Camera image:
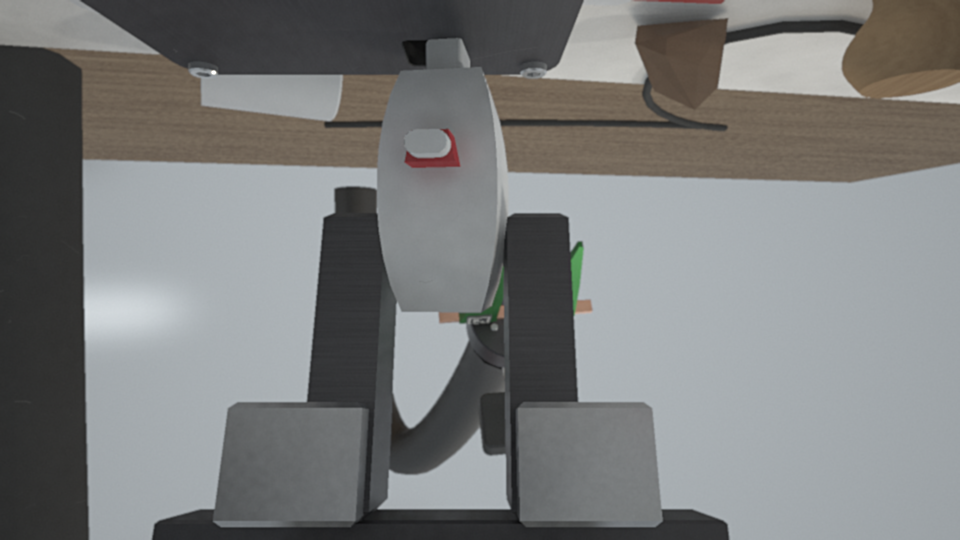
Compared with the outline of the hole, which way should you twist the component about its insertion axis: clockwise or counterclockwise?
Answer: Twist it clockwise.
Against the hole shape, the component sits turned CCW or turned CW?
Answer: CCW
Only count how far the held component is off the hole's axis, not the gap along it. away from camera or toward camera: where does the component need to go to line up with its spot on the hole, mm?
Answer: away from camera, 2.7 mm
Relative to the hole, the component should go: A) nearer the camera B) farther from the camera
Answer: B
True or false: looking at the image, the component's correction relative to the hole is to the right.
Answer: False
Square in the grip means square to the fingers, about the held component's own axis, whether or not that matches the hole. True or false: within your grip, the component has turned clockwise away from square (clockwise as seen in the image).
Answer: False
